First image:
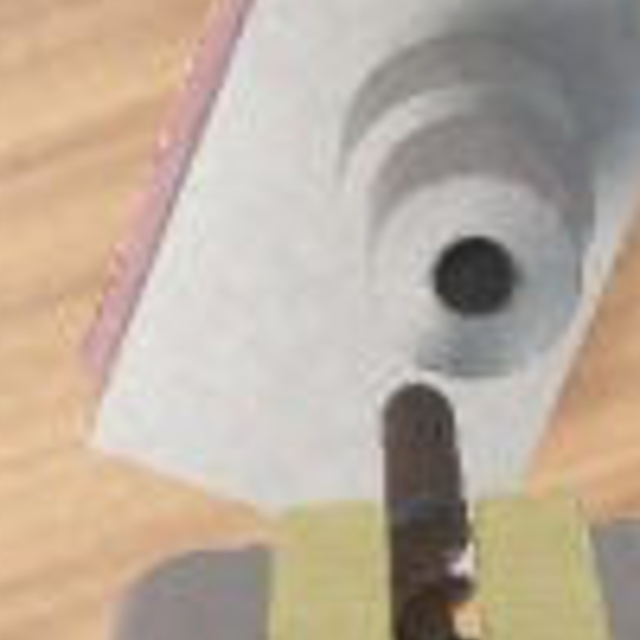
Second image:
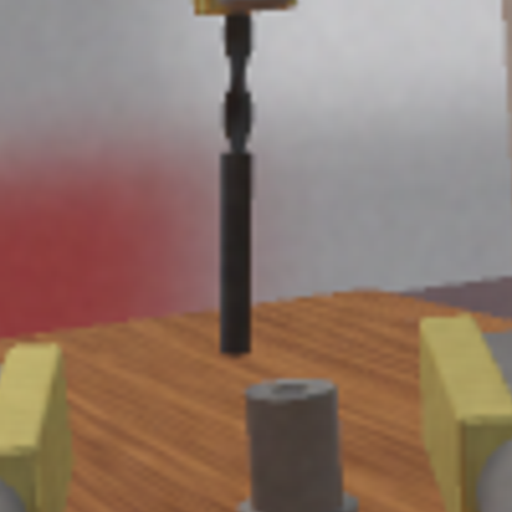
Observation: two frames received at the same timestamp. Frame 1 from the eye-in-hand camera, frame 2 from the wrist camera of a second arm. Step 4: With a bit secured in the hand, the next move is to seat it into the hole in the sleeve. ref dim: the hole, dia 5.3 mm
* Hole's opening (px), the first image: (475, 279)
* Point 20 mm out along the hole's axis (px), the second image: (282, 251)
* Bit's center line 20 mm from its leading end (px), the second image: (236, 219)
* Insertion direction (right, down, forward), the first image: [0.03, -0.30, 0.95]
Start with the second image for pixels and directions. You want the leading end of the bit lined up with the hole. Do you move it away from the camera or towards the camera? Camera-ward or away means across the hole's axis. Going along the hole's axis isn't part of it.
Towards
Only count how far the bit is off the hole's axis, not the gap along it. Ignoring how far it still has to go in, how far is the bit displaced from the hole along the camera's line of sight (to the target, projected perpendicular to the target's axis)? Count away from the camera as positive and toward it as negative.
+3 mm
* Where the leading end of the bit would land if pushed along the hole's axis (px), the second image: (236, 386)
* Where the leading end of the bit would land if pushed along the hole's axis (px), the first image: (416, 394)
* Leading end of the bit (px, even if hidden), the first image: (417, 416)
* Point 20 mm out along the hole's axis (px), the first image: (487, 367)
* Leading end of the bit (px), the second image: (234, 354)
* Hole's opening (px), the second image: (290, 387)
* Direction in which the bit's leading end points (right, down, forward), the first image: [0.03, -0.22, 0.97]
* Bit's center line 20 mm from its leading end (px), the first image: (424, 492)
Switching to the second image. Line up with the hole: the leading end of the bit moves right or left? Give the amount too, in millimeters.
8 mm right
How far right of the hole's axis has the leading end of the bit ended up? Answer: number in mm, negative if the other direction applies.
-8
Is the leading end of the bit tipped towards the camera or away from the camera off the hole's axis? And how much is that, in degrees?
0.5° towards
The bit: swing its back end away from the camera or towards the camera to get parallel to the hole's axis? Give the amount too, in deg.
0.5° towards
